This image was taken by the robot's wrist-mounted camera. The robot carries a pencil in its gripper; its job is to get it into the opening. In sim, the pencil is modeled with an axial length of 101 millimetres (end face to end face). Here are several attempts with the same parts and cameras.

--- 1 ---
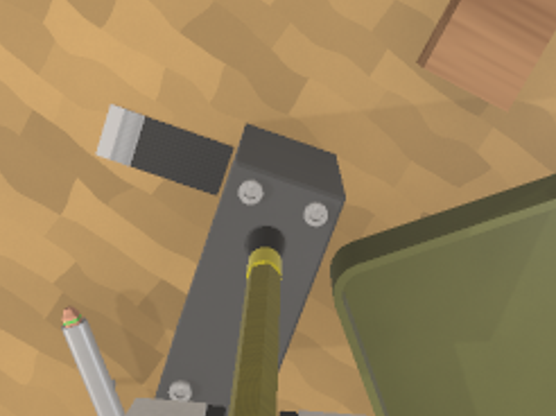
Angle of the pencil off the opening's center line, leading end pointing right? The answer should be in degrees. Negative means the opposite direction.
0

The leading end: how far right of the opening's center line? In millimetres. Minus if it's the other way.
0.0

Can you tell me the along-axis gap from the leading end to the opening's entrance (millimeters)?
10.5 mm

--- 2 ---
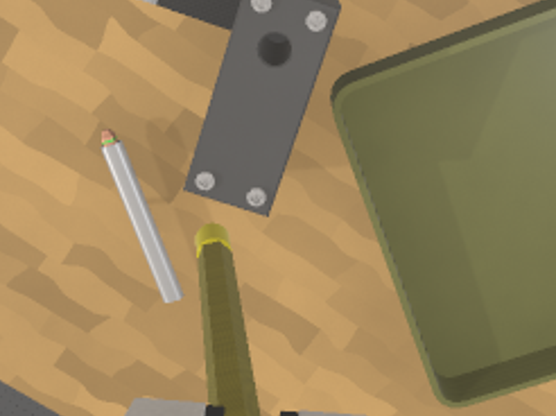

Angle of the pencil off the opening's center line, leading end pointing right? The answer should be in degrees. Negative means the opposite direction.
-8

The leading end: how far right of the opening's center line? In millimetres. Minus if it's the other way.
-12.5

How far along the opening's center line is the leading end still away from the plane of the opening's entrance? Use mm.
Unclear from nearly end-on: probably 54 to 78 mm. A side view would settle it.

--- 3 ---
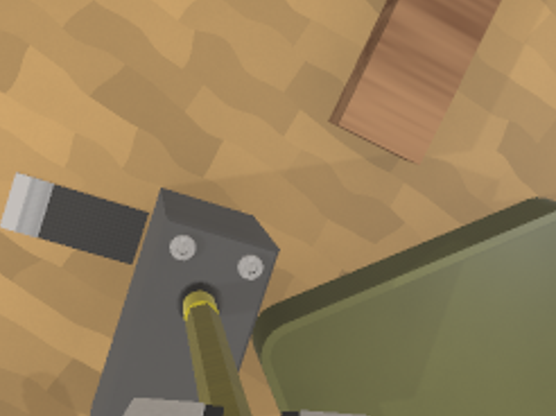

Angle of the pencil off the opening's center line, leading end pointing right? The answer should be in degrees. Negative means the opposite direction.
0

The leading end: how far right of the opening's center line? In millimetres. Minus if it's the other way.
-0.4

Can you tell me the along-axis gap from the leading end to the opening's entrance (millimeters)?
1.5 mm

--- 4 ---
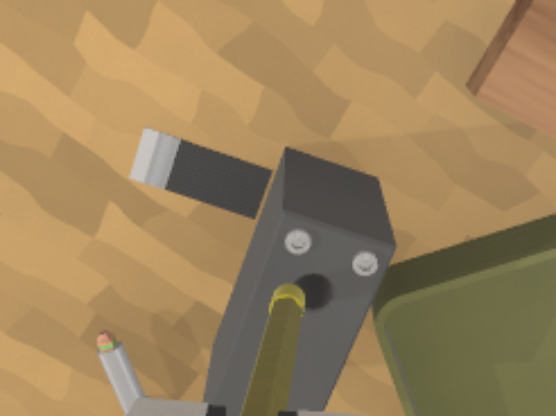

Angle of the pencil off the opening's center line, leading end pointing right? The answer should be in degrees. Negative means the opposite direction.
3

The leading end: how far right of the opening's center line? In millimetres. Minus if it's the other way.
-5.4

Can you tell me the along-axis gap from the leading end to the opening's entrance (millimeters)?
2.4 mm
